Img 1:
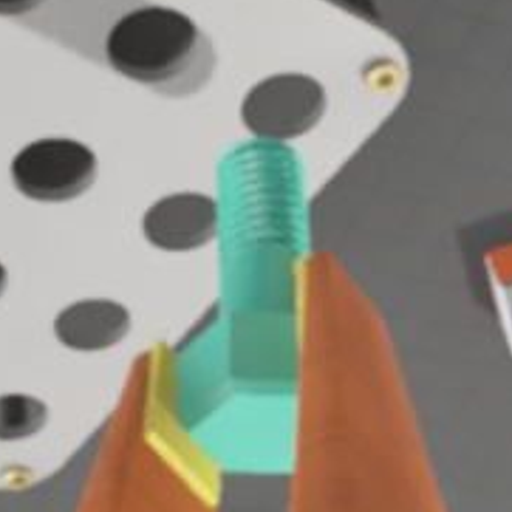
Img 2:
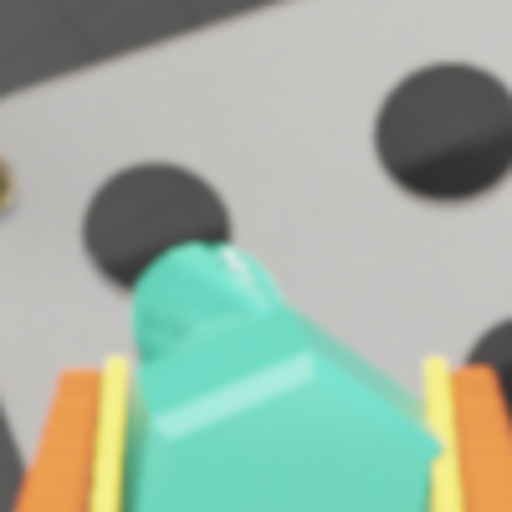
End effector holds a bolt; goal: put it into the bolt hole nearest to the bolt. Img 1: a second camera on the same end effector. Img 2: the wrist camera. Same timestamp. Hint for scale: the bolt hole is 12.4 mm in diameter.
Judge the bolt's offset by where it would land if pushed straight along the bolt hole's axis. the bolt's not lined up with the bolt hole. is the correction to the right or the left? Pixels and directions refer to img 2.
to the left
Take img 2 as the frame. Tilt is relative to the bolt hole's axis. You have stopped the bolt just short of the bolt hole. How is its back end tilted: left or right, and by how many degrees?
Right, 9.8°
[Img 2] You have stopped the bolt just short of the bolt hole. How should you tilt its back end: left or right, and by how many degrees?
Left, 9.8°
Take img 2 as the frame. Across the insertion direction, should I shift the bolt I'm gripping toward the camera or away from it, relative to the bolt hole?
I should shift it toward the camera.
